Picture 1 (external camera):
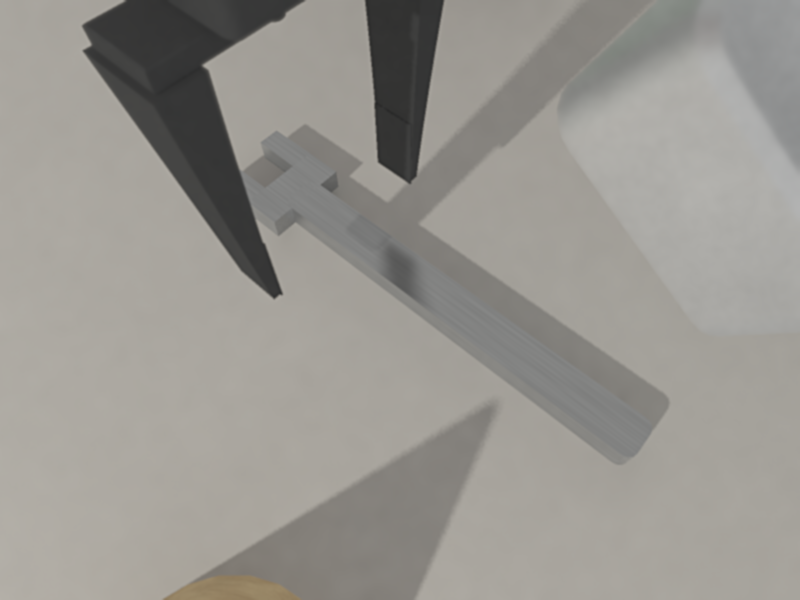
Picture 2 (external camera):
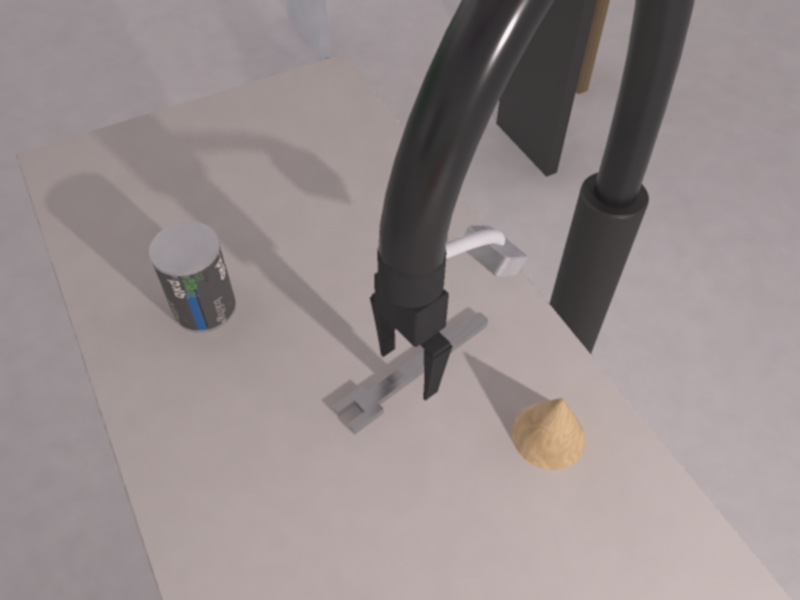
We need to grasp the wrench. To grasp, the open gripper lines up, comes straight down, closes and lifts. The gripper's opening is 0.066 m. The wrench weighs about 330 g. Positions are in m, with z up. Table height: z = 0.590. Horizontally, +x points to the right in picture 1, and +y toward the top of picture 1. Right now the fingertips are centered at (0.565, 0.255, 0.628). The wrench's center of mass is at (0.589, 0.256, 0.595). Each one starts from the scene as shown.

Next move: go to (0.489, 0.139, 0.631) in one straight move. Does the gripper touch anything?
No.

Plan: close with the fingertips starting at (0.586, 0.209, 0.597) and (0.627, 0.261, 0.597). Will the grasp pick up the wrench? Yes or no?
Yes

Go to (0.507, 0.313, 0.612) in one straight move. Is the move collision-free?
Yes.
